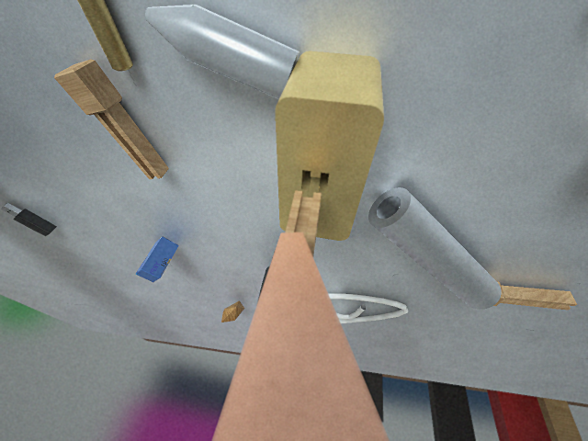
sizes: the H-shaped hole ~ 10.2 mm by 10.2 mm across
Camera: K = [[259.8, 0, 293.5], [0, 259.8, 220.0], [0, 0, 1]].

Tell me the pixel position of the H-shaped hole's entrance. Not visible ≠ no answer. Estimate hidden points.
[314, 181]
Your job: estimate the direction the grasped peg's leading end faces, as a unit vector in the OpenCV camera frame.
[0.16, -0.73, 0.66]
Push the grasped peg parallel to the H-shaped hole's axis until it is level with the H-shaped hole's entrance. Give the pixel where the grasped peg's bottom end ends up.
[310, 188]
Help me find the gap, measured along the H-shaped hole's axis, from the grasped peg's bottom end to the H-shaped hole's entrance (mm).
7.2 mm
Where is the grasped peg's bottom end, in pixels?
[307, 200]
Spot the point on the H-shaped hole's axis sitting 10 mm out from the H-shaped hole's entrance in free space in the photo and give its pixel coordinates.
[311, 199]
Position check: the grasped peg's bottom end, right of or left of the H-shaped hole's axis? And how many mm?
Left, 1.1 mm
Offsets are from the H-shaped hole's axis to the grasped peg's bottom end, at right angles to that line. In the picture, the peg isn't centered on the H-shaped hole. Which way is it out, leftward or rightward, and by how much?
Leftward, 1.1 mm
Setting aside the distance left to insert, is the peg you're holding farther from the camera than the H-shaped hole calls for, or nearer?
Farther
